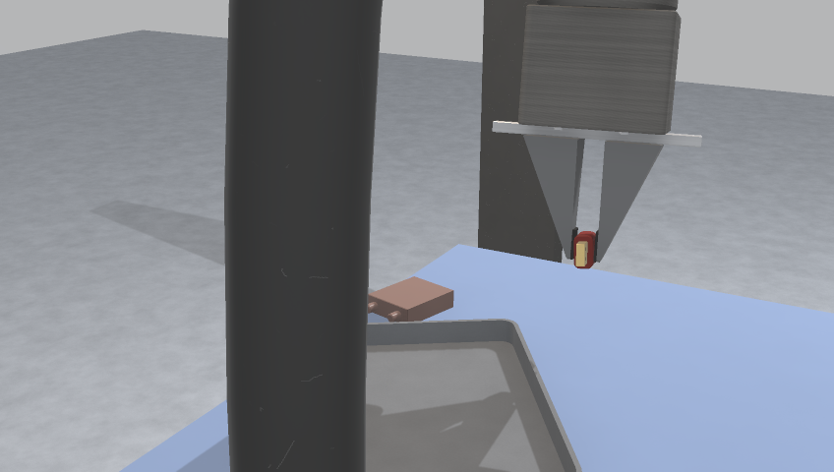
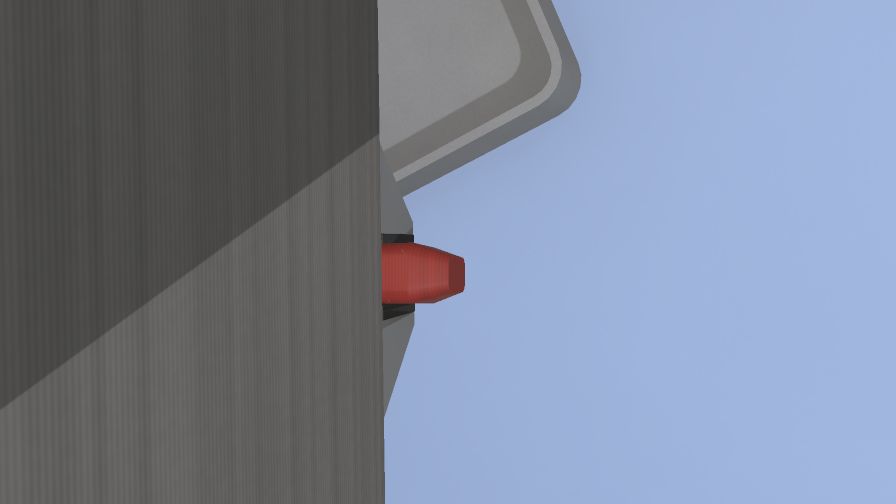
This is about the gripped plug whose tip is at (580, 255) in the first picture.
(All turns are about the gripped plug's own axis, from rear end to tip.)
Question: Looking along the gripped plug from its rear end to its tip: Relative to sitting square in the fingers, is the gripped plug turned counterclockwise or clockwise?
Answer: clockwise

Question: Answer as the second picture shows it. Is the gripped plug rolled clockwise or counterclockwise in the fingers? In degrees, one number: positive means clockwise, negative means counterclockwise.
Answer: 4.4

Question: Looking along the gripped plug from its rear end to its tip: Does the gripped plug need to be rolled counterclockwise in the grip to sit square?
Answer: yes
